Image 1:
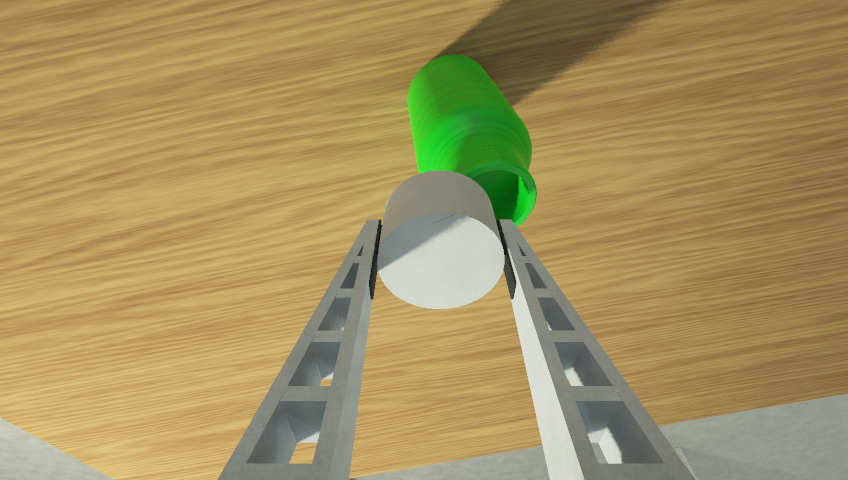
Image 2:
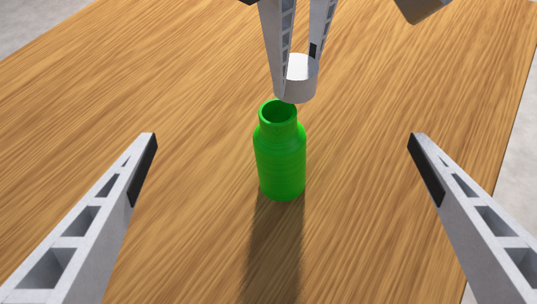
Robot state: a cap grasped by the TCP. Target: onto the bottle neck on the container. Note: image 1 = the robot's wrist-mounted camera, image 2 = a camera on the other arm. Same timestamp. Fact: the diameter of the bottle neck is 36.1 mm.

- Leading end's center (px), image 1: [438, 218]
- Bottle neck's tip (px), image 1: [492, 203]
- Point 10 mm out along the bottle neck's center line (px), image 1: [498, 217]
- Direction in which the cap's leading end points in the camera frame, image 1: [0.00, -0.61, 0.80]
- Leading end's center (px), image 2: [294, 89]
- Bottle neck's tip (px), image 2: [277, 111]
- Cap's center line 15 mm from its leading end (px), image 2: [295, 76]
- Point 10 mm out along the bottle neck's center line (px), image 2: [276, 103]
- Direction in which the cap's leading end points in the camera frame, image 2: [-0.01, 0.65, 0.76]
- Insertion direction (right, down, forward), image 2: [0.07, 0.61, 0.79]
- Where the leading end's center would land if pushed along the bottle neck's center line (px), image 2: [294, 97]
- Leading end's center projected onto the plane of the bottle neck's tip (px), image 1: [435, 203]
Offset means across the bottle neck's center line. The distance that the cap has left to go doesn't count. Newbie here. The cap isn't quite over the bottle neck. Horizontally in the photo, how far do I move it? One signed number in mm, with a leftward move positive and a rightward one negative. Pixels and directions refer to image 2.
+16 mm
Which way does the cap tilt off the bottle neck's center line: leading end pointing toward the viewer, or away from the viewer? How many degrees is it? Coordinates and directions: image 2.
Toward, 3°
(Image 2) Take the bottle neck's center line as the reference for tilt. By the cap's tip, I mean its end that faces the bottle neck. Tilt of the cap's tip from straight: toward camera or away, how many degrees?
Toward, 3°
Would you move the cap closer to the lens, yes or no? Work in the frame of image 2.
Yes
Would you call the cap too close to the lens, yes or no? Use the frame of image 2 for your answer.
No
